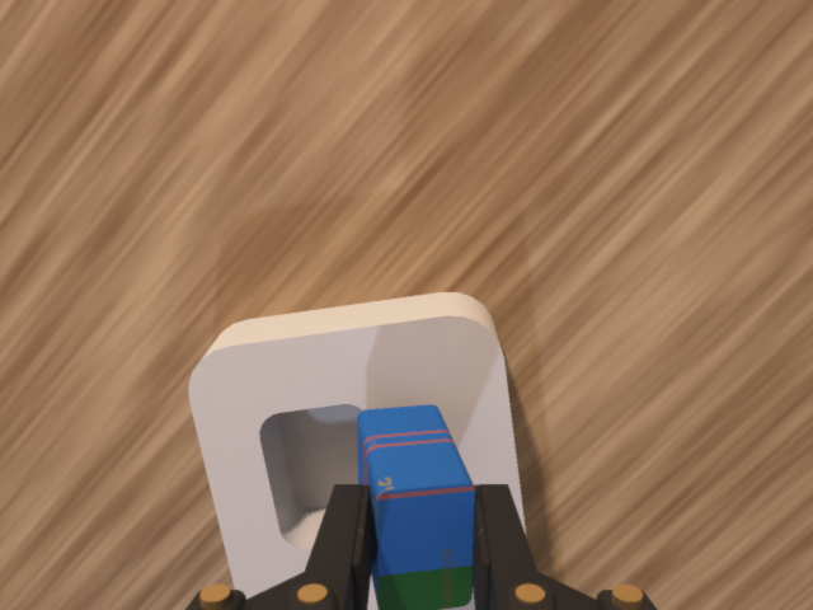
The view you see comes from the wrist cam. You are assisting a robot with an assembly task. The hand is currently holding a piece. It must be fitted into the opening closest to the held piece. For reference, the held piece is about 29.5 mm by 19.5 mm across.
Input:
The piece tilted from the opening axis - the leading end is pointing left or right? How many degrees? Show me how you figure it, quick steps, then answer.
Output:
Leading end at [398, 462]
30 mm back along its center line: [422, 538]
If it were straight, that would be at [394, 532]
The difference has a component of 28.2 px right
At about 4.94 px/mm, that's 28.2 / 4.94 = 5.7 mm
Its tail end leans asin(5.7 / 30) = 11° that way, so its leading end points left
Answer: left, 11°
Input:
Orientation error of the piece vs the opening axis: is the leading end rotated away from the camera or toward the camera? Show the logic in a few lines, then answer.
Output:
Leading end at [398, 462]
30 mm back along its center line: [422, 538]
If it were straight, that would be at [394, 532]
The difference has a component of 3.8 px away from the camera
At about 4.38 px/mm, that's 3.8 / 4.38 = 0.9 mm
Its tail end leans asin(0.9 / 30) = 2° that way, so its leading end points toward the camera
Answer: toward
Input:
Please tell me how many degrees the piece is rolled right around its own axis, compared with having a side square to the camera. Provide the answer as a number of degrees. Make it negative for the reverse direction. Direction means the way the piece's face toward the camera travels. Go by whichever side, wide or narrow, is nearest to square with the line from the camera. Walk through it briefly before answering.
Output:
Across its leading end, its midline runs from [357, 466] to [438, 458]
Square to the camera, that would run from [359, 475] to [437, 449]
So it's rolled about 15° right
Answer: 15
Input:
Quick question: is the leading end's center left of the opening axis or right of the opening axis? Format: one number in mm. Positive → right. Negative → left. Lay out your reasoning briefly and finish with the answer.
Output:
Leading end at [398, 462], opening at [324, 478]
Gap along the axis ≈ 4.7 mm
Pushed straight in, it lands at [399, 453]
Its miss has a component of 70.1 px right
Scale that way ≈ 4.1 px/mm
Offset = 70.1 / 4.1 = 17.1 mm
Answer: 17.1
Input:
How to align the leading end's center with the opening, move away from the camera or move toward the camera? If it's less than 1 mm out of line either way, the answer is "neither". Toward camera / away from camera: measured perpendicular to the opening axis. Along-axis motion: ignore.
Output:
away
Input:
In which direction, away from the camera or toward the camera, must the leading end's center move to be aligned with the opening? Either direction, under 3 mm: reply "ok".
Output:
away
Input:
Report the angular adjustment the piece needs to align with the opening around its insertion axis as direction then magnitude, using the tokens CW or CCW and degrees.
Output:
CCW 8
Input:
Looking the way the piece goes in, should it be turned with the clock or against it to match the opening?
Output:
Against it
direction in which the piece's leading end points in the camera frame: [-0.18, -0.33, 0.93]
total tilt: 11°
